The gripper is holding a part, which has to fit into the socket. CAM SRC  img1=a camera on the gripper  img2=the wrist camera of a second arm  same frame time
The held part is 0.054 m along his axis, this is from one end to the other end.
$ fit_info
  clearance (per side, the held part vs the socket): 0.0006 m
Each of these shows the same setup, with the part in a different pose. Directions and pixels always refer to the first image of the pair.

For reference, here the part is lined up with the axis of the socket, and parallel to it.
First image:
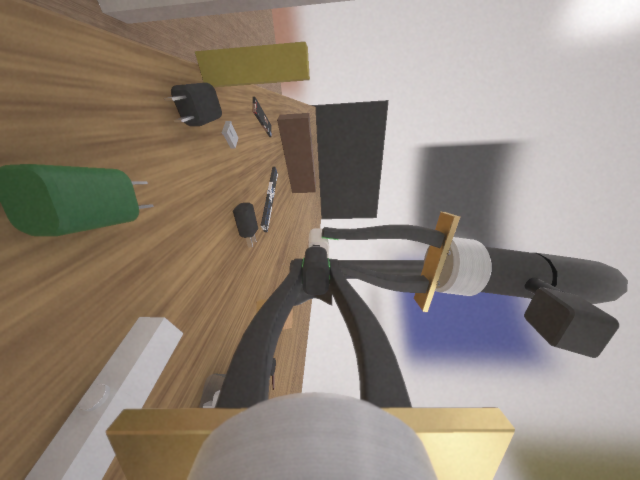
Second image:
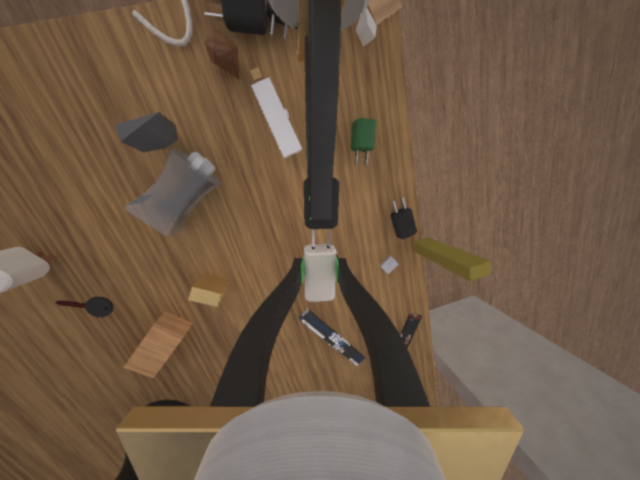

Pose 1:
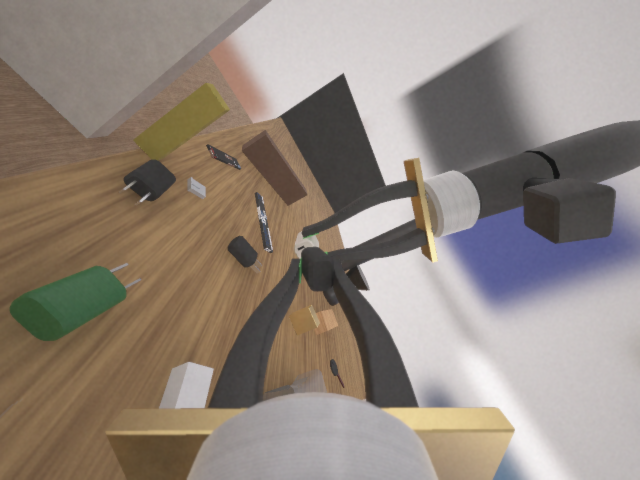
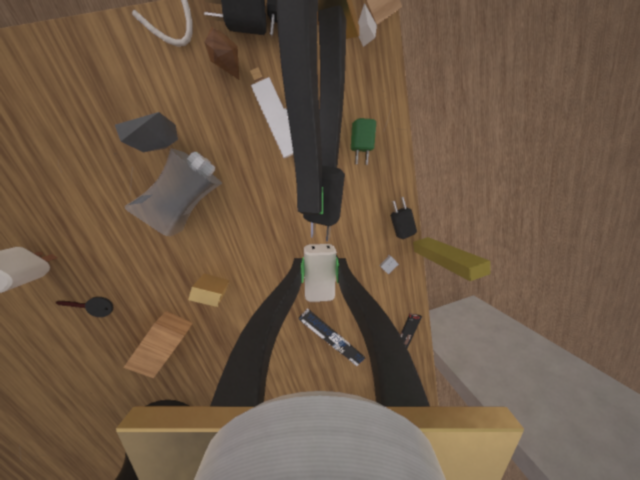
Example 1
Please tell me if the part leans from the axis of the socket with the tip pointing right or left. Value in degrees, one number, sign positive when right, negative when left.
-12.6

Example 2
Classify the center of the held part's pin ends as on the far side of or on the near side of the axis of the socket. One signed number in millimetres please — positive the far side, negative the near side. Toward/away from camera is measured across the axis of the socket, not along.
-1.8

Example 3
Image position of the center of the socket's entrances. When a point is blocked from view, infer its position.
(303, 253)

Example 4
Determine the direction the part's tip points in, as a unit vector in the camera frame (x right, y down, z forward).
[-0.25, -0.18, 0.95]

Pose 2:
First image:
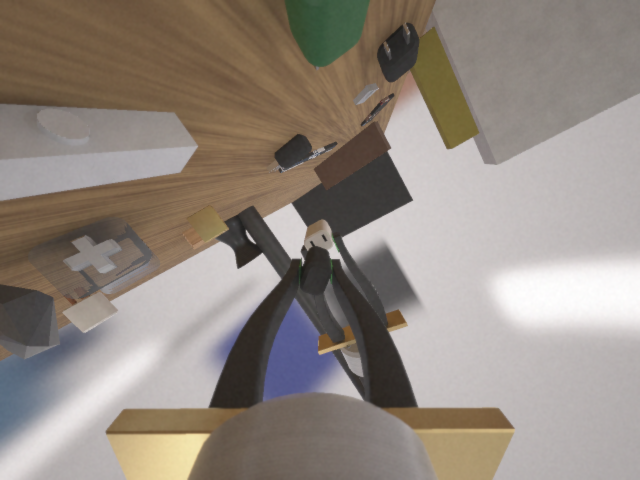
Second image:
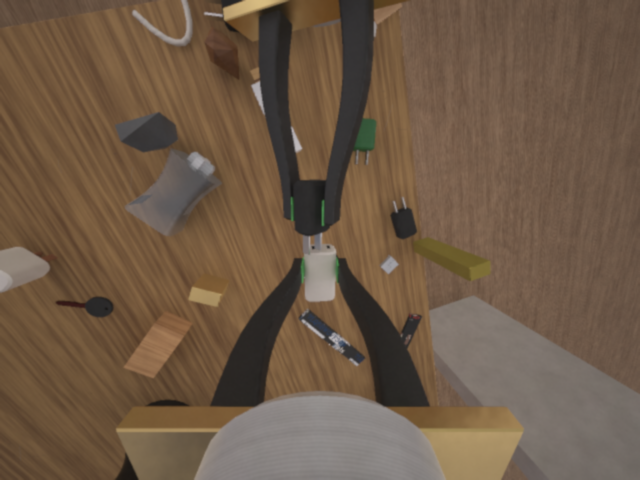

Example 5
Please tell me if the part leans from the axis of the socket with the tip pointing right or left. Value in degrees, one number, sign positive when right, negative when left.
-0.6

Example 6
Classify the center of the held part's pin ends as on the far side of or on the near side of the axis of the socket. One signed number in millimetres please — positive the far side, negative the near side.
11.9

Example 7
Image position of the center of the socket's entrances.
(318, 241)

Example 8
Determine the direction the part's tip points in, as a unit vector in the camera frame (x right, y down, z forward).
[-0.01, -0.30, 0.95]

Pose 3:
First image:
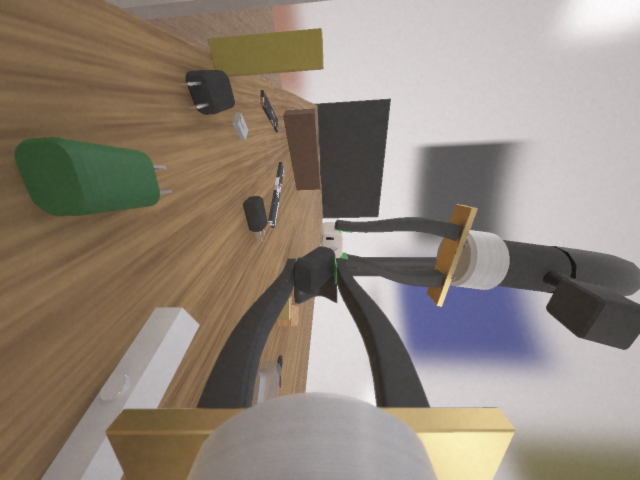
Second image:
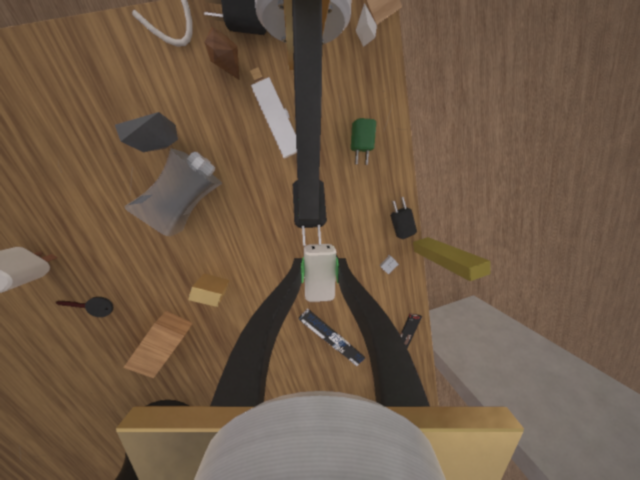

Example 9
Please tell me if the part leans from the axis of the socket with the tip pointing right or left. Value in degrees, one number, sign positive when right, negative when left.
29.1

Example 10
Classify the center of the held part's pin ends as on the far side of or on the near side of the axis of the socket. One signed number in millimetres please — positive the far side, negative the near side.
8.4

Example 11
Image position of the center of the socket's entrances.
(329, 244)

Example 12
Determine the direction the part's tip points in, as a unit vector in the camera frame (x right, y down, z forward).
[0.48, -0.28, 0.83]

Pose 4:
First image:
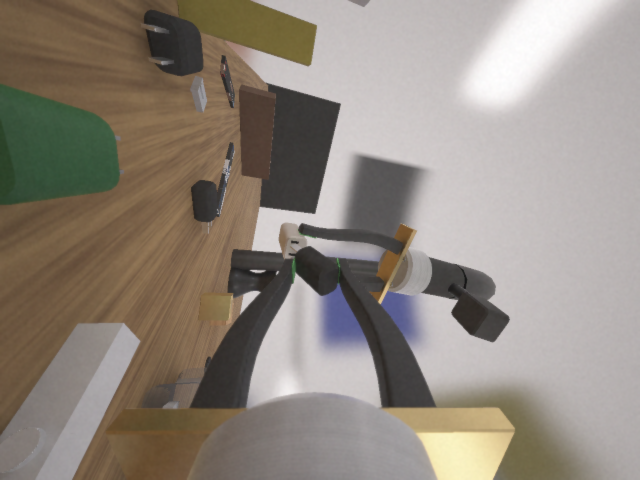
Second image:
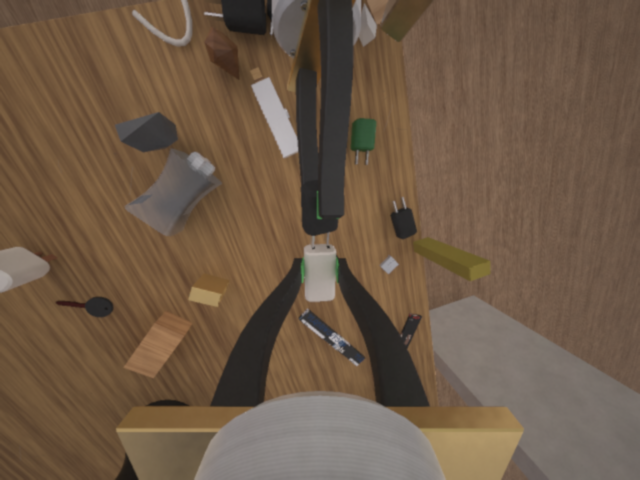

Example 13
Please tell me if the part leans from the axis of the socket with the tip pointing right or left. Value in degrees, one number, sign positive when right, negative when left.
-18.7

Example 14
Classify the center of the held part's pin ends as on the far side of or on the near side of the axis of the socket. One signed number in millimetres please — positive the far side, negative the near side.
0.8

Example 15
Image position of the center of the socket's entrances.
(293, 248)

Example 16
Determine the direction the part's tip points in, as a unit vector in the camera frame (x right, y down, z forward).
[-0.61, -0.39, 0.69]
